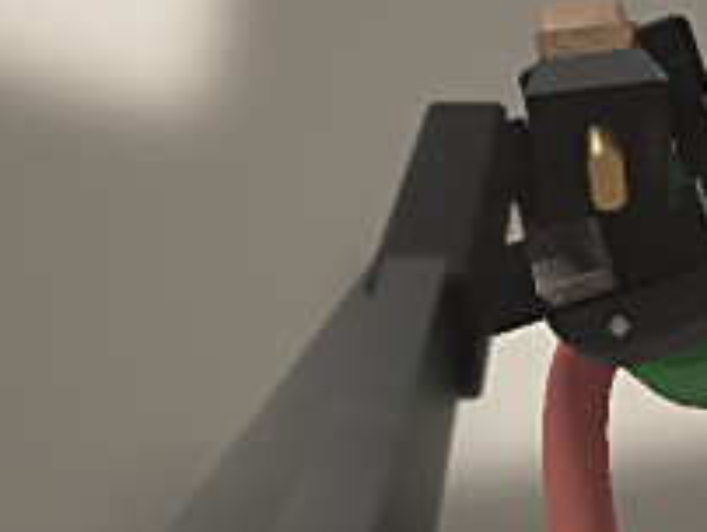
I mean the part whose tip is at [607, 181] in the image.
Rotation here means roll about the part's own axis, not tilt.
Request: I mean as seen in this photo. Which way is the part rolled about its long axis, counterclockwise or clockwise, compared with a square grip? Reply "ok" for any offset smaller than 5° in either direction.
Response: clockwise
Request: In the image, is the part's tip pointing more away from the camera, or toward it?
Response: toward
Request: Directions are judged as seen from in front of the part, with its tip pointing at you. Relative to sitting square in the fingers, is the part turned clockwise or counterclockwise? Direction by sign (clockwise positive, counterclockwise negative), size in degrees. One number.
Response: +14
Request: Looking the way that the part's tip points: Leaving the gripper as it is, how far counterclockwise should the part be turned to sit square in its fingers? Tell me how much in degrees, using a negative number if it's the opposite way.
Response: -14
